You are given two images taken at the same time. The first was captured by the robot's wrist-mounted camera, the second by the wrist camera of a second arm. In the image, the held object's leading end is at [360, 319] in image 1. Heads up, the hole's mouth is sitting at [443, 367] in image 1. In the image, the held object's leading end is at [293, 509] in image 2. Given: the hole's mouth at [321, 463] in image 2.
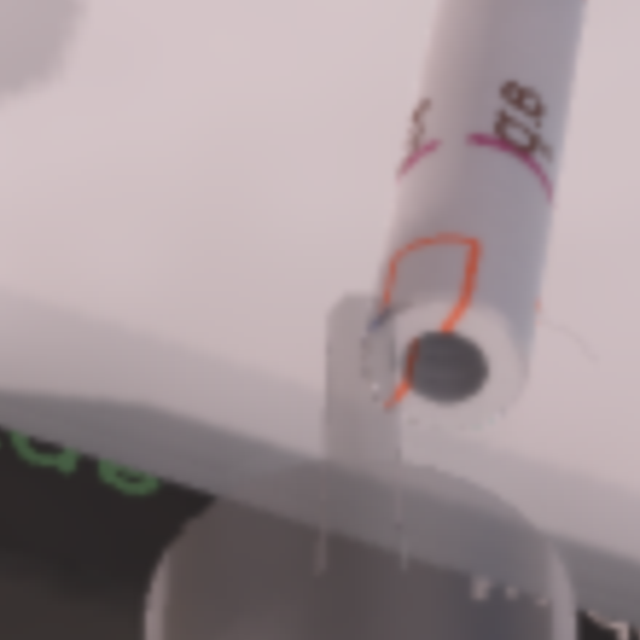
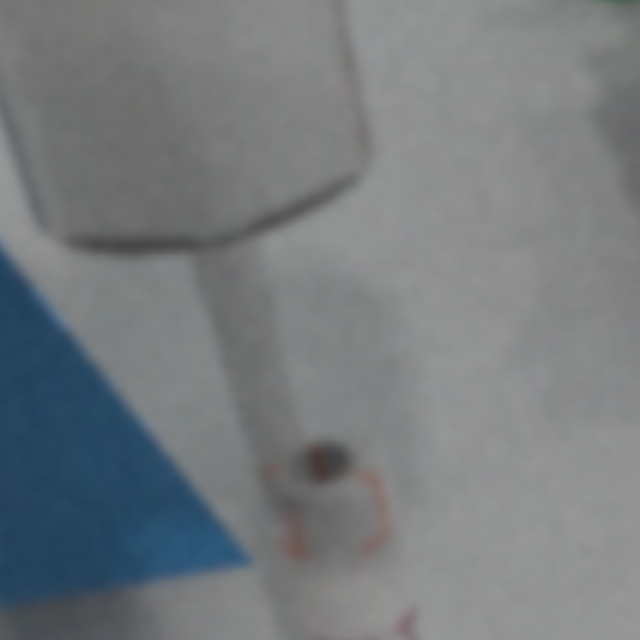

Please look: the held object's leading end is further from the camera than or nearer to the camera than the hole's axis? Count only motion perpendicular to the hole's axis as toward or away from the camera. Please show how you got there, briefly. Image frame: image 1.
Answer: Image 1: tip at [360, 319], hole at [443, 367]
Image 2: tip at [293, 509], hole at [321, 463]
Let g be the gap along the axis, d the offset away from image 1's camera, and s the offset to the right in image 1
s ≈ -4.7 mm
In image 1 it looks -1.6 mm out along the axis: 0.61 g + 0.79 d + 0.02 s = -1.6
In image 2 it looks -2.6 mm out along the axis: 0.78 g - 0.04 d + 0.62 s = -2.6
Solving: g = 0.3 mm, d = -2.1 mm
Final answer: Nearer

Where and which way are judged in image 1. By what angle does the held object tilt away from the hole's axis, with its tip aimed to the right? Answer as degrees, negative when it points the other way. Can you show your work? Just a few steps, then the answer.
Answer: Tip at [360, 319]
20 mm back along its center line: [360, 574]
If it were straight, that would be at [306, 573]
The difference has a component of 54.0 px to the right
At about 21.06 px/mm, that's 54.0 / 21.06 = 2.6 mm
Its tail end leans asin(2.6 / 20) = 7° that way, so its tip points to the left
Final answer: -7
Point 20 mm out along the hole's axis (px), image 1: [396, 622]
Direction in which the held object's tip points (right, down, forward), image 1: [0.00, -0.75, 0.66]
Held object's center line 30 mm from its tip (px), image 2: [176, 71]
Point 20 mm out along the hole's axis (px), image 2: [262, 212]
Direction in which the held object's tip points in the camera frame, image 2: [0.13, 0.78, 0.61]
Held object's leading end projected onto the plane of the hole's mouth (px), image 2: [294, 512]
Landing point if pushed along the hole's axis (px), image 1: [361, 315]

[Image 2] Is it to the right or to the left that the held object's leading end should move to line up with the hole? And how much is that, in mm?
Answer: Right, 2.6 mm
